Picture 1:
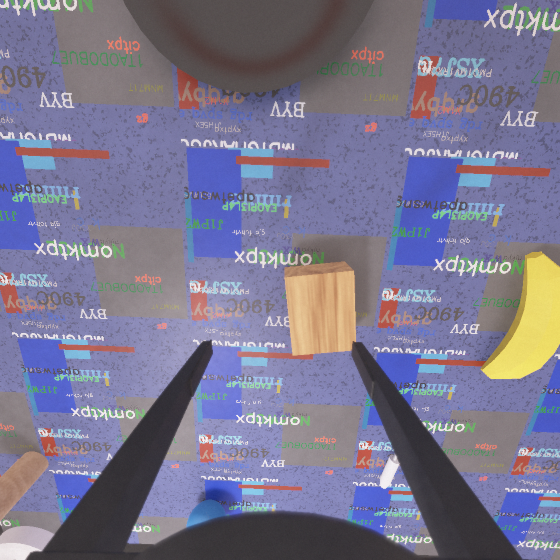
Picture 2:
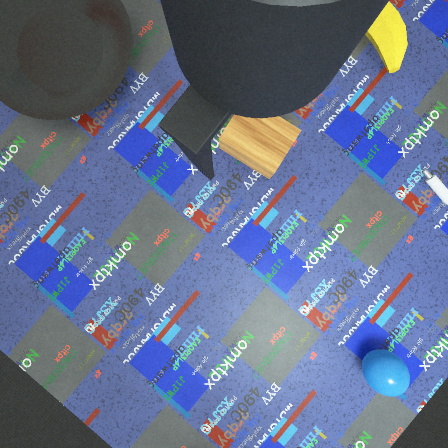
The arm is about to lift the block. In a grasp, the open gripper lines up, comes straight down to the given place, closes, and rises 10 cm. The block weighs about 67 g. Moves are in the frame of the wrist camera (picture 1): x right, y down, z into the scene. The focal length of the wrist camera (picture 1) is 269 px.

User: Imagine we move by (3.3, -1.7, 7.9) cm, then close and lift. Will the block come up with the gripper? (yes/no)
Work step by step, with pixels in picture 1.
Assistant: Open fingertips: (273, 304) and (365, 305)
Their height above the table: 0.8 cm
Way in: clear.
The fingers overlap it by 2.4 cm from their tips.
Width at the pads: 5.2 cm
Once gripped, the pads press on it about 5° from head-on.
Weight: about 67 g
Center of mass: (319, 307), 0.1 cm horizontally from the middle of where it's gripped
The pads can hold that.
Answer: yes

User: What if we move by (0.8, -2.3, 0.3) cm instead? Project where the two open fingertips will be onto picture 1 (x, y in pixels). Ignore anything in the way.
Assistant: (227, 306) and (364, 307)

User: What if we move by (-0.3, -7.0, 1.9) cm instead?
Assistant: (214, 230) and (338, 231)
